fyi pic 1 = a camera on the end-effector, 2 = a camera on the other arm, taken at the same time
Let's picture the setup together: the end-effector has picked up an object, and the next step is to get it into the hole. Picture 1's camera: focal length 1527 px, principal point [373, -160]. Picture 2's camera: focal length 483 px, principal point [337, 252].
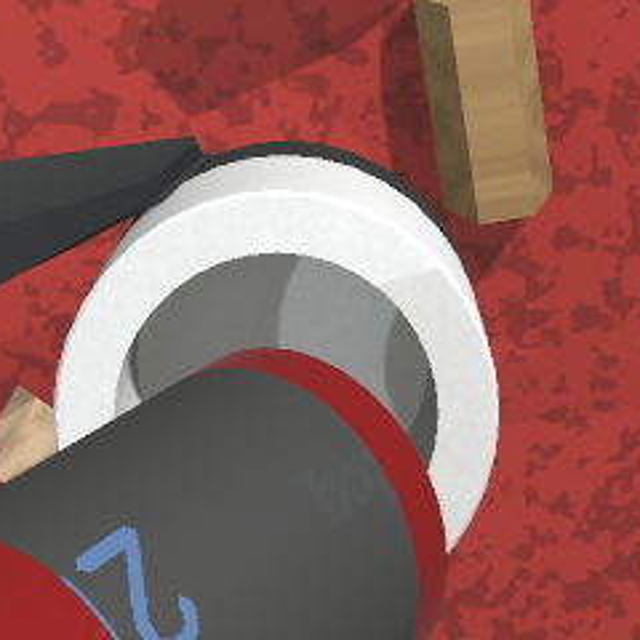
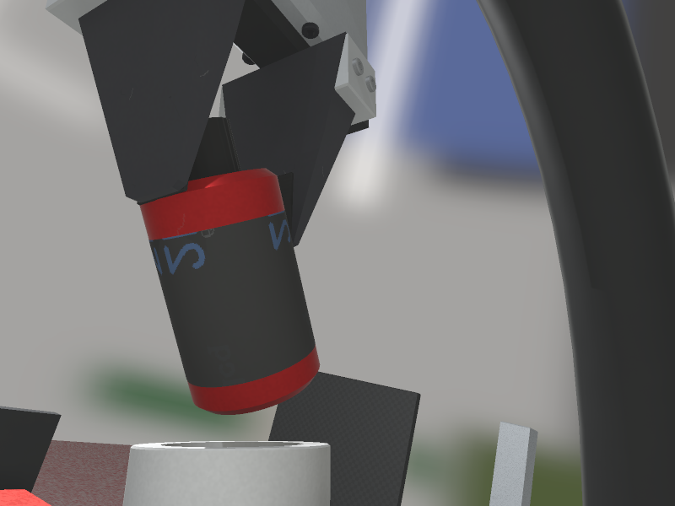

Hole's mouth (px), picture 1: [276, 414]
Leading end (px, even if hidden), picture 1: [305, 509]
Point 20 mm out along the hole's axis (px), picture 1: [265, 503]
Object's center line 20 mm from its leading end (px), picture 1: [167, 620]
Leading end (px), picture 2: [259, 386]
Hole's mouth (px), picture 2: [234, 444]
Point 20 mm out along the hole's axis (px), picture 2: [240, 353]
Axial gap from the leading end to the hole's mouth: 12.5 mm
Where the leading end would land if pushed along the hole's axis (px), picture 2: [256, 443]
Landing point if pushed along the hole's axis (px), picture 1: [308, 453]
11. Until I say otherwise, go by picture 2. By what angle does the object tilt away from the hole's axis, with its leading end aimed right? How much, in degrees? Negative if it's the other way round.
17
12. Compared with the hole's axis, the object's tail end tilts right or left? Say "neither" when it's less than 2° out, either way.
Left
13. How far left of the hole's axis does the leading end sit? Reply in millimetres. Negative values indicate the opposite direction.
-4.9
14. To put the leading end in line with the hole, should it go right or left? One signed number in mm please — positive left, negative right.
4.9
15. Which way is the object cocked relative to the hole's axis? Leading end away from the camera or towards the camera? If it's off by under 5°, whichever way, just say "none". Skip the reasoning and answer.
Away
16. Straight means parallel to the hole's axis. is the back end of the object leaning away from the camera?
no
